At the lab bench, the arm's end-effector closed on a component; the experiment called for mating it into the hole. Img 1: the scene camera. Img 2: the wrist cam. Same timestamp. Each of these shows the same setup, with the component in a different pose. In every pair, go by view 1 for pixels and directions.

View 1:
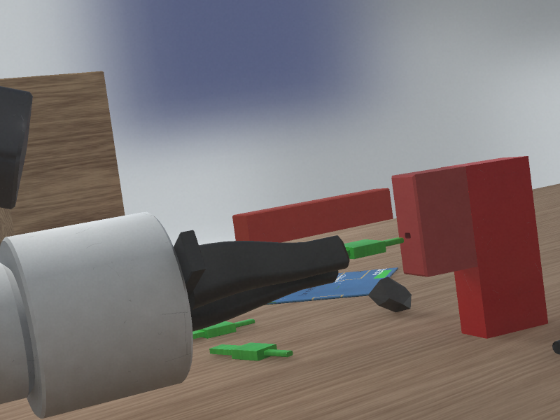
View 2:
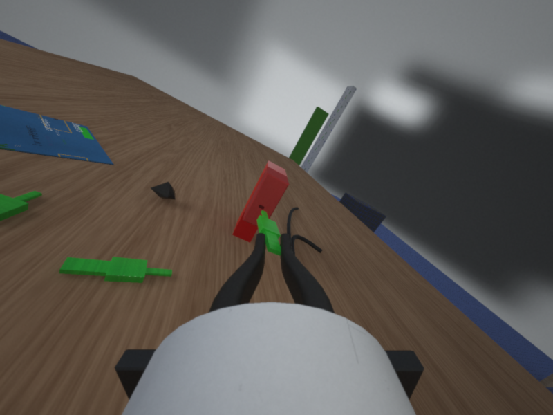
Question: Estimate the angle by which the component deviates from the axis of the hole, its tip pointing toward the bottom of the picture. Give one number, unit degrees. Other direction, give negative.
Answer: -1
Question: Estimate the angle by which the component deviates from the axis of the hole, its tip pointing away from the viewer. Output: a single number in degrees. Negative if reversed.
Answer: +11
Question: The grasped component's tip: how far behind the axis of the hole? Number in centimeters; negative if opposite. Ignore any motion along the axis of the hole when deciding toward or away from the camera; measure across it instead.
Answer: -0.31
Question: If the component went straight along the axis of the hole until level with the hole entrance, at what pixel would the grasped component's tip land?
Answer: x=411, y=238

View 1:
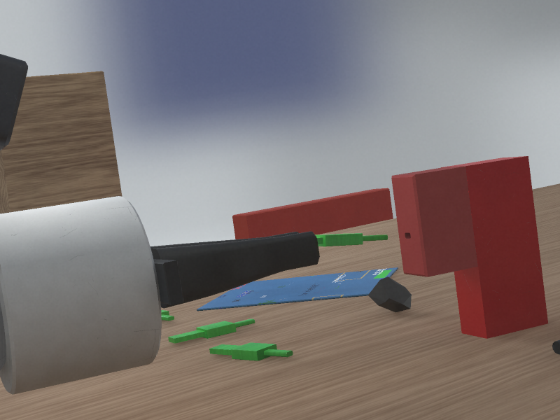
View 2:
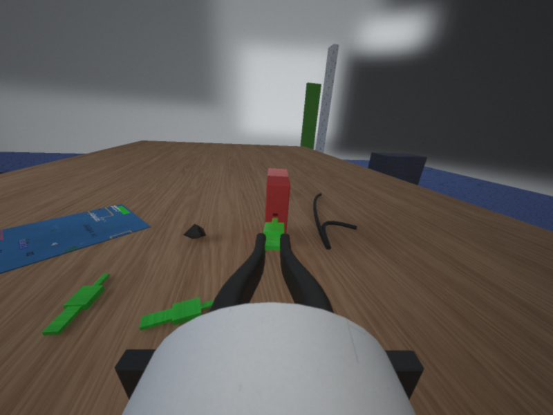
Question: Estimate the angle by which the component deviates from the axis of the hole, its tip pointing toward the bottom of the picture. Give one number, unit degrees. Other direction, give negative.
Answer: +7
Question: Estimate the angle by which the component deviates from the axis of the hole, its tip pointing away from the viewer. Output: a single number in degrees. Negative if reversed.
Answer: -2
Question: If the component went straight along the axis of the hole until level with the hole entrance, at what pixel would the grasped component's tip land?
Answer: x=407, y=233

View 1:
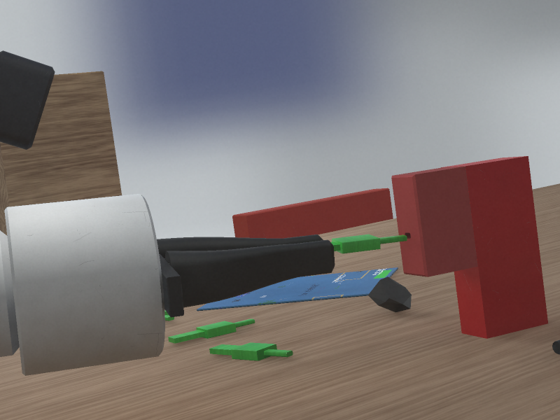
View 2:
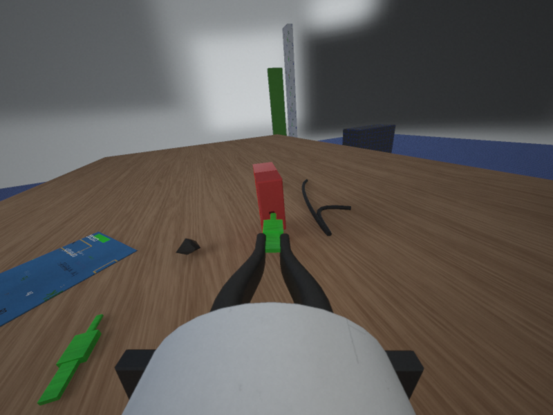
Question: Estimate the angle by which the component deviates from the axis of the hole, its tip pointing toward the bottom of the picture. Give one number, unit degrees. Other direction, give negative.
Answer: +4
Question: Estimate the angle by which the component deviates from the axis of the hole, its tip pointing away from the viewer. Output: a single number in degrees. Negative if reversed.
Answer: -8
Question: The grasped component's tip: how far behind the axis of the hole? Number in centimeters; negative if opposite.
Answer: -0.09
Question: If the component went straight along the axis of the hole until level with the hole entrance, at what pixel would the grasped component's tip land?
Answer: x=409, y=237
